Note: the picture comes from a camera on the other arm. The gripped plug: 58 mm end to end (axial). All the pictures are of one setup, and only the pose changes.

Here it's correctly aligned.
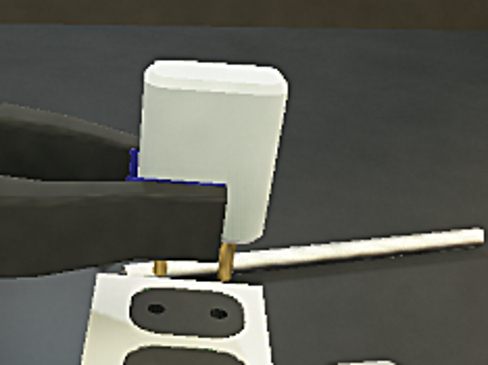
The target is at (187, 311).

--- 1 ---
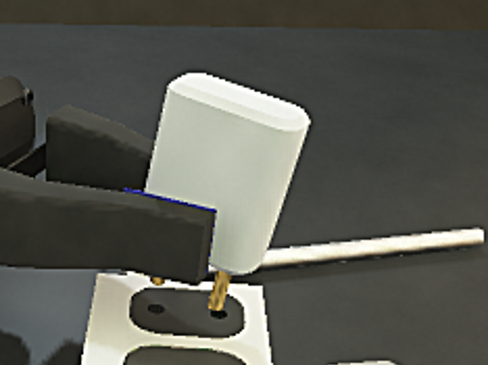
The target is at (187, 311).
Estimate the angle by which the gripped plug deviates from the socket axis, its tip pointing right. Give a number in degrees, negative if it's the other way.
-7.8
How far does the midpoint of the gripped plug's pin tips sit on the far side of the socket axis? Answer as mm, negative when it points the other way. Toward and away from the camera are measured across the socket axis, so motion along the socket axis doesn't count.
-5.7
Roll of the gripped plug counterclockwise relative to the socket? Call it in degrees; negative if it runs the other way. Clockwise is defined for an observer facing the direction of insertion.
-24.6
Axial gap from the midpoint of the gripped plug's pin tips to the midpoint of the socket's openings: 8.7 mm

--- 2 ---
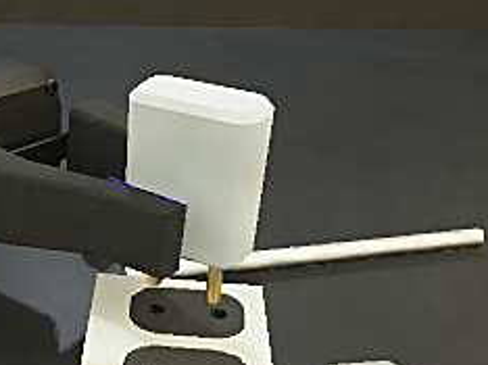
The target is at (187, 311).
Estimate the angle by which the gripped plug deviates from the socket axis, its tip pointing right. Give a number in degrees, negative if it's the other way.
1.1
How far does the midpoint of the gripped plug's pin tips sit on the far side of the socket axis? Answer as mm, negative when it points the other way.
-2.5
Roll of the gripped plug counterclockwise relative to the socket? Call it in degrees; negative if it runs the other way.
-24.1
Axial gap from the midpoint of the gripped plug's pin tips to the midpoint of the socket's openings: 7.9 mm

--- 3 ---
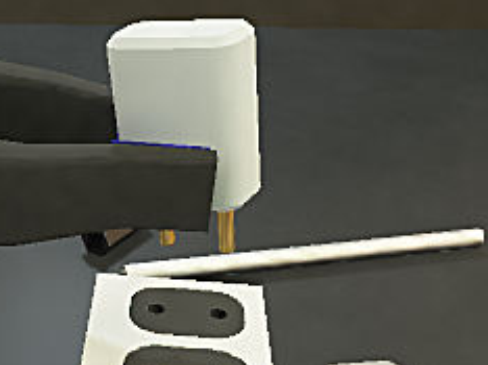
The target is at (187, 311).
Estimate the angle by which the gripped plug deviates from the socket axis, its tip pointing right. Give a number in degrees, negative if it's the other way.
11.1
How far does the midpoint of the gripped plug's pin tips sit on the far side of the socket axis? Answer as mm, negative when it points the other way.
-3.2
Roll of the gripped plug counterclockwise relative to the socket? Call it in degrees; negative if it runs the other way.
-27.1
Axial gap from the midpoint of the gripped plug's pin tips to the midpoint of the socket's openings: 23.2 mm

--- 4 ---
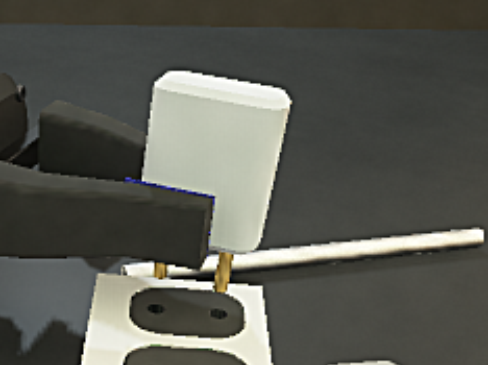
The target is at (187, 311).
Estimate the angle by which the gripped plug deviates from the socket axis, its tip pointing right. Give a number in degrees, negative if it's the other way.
-2.6
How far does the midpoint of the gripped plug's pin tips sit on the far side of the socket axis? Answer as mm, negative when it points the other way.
5.3
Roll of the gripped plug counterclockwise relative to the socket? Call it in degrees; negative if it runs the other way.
-14.1
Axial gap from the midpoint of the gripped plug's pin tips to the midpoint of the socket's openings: 6.5 mm

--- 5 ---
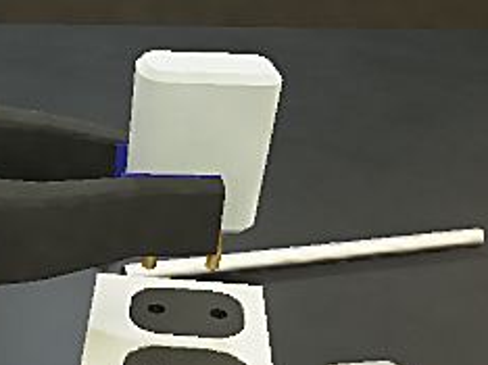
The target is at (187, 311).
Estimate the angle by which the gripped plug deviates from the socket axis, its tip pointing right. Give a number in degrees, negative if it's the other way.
-1.5
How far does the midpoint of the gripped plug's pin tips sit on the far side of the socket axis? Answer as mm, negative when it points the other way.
0.1
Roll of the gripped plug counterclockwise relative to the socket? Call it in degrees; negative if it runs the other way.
11.1
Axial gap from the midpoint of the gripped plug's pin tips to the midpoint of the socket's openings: 14.7 mm

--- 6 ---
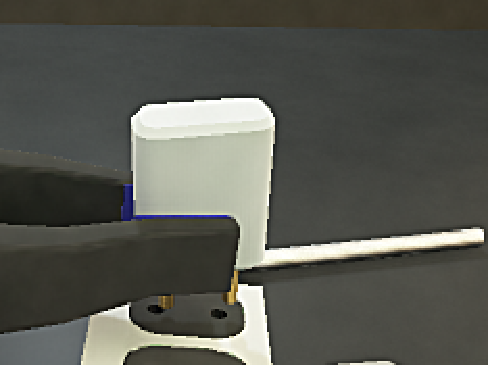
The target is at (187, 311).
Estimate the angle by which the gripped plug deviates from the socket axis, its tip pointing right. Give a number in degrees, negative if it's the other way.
5.2
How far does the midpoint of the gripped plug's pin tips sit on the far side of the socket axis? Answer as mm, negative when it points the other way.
-1.1
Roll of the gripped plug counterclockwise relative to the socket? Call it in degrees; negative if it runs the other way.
7.9
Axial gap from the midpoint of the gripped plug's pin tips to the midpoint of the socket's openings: 3.9 mm

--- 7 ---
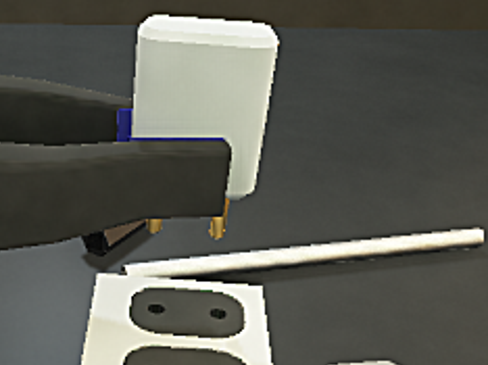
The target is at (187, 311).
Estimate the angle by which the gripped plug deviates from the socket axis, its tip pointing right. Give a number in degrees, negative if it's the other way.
0.0
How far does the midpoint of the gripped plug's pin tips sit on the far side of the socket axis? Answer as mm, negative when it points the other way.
12.3
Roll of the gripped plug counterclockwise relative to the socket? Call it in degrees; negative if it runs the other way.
-1.3
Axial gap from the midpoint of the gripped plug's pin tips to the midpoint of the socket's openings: 19.7 mm
